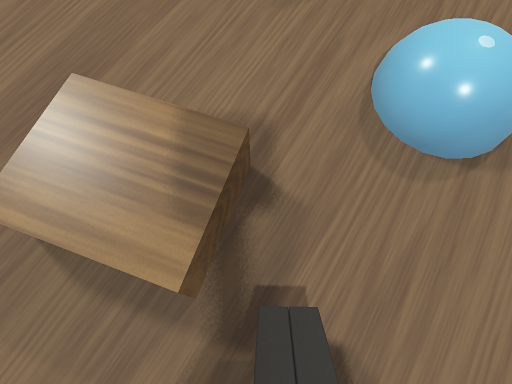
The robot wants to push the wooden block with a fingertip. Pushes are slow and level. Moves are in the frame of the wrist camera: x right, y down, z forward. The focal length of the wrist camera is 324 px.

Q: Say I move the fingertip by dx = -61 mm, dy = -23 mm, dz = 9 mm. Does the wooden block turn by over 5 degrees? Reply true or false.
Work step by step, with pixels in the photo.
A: The push goes from [287, 323] to [115, 249].
In the photo, it goes mostly left.
The center of mass is at [133, 185]. Projected to the push's height, it's at [136, 188].
The push's line passes below the center of mass.
Pushing left, below the center of mass, turns it clockwise.
Answer: true

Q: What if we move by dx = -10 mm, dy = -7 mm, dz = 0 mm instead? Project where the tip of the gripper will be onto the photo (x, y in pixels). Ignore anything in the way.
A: [257, 302]
